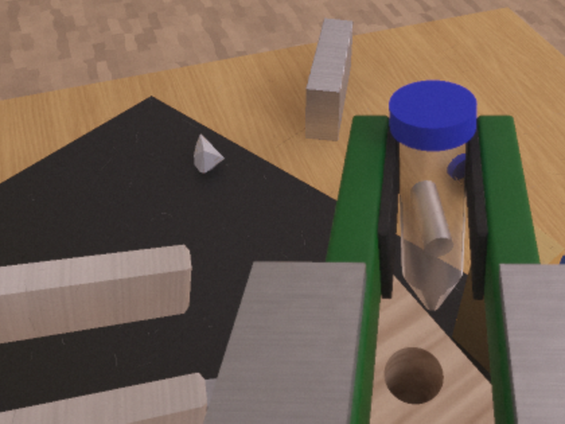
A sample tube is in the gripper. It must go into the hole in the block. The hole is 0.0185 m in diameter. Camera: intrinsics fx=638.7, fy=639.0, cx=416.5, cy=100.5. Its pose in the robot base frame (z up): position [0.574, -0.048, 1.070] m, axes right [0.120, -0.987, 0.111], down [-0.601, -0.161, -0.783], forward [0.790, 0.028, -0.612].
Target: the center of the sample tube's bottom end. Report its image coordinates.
[432, 304]
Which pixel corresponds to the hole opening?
[413, 374]
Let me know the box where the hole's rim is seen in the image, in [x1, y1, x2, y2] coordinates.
[384, 347, 443, 404]
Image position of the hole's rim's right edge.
[443, 381]
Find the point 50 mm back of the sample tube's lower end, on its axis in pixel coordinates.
[432, 162]
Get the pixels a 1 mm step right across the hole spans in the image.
3.3
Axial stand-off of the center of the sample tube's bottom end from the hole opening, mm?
34 mm
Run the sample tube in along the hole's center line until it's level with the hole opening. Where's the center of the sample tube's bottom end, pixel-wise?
[418, 369]
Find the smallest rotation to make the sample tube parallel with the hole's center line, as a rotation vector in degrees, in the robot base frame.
[8, -4, 0]
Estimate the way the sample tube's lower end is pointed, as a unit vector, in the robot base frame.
[-0.07, -0.13, -0.99]
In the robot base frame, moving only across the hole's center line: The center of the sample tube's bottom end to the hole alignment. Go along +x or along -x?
-x
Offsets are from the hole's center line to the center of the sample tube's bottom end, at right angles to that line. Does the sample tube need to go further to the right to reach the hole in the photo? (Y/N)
N
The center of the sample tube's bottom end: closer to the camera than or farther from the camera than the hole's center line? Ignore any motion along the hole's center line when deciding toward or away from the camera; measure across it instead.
farther
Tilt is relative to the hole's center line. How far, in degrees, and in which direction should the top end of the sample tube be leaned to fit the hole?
8° to the right
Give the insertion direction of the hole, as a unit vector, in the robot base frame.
[0.00, 0.00, -1.00]
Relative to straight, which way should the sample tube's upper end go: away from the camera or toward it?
Its upper end should go toward the camera.
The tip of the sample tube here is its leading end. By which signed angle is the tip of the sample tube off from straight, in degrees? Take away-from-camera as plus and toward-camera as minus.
-4°
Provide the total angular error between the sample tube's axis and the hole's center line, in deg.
9°
